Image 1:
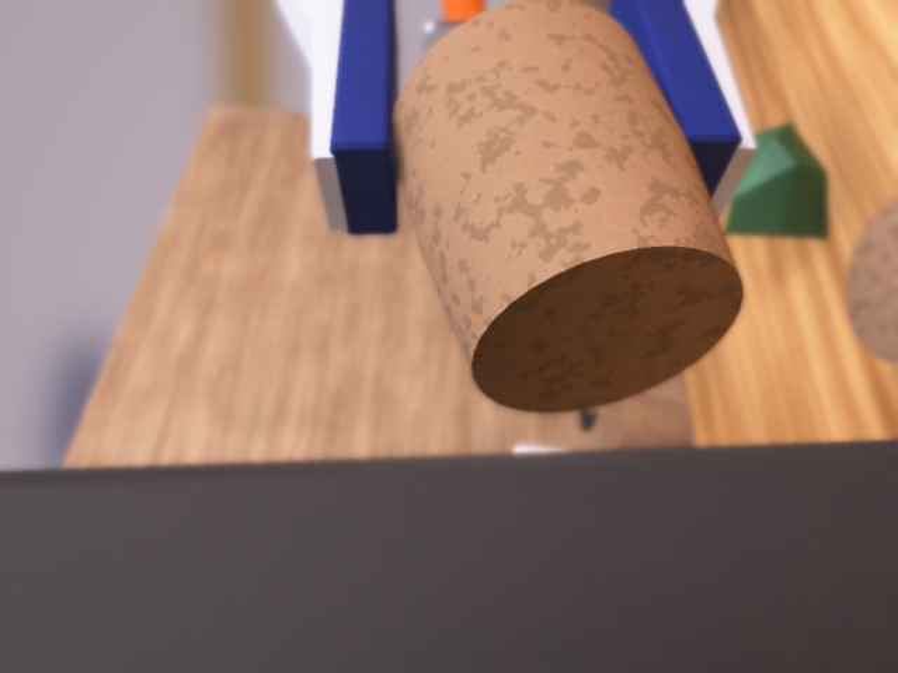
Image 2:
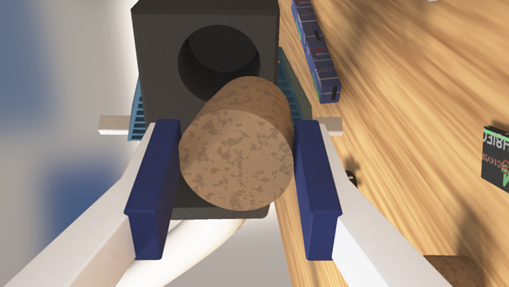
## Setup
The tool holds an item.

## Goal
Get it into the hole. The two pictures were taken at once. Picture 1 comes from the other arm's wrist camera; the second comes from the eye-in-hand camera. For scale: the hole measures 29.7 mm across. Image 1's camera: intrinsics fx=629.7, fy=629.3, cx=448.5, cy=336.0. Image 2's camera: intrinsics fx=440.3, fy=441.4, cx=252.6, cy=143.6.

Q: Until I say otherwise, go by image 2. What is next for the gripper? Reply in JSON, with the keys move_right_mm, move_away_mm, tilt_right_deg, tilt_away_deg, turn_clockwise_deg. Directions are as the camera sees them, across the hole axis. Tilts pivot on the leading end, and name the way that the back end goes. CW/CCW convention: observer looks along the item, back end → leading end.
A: {"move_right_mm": -12.2, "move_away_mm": -7.6, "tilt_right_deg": 8, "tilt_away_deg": 1, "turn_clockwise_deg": 0}
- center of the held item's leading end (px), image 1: (605, 343)
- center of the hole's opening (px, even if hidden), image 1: (490, 596)
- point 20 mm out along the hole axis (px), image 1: (475, 389)
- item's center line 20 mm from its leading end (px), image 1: (546, 196)
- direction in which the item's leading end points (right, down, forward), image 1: [0.18, 0.80, -0.57]
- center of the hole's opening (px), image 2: (219, 66)
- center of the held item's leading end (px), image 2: (251, 112)
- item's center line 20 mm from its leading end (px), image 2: (242, 141)
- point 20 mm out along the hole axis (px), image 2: (215, 88)
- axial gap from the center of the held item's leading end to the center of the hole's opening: 19.6 mm
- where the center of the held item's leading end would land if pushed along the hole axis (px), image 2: (251, 88)
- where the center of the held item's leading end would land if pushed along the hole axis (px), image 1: (653, 564)
